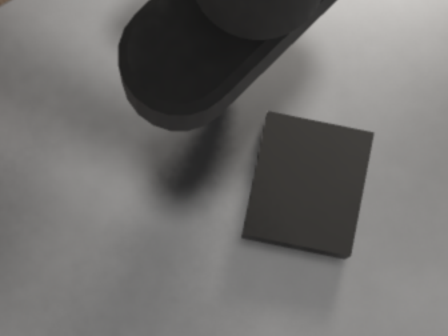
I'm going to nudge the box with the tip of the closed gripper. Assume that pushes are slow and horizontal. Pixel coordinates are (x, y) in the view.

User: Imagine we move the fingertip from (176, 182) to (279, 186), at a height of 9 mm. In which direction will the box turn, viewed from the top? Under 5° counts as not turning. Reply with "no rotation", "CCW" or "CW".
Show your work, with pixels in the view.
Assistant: In the view, it goes mostly right.
The center of mass is at (306, 185).
The push's line passes through the center of mass.
Pushing right, through the center of mass, slides it with almost no turn.
Answer: no rotation
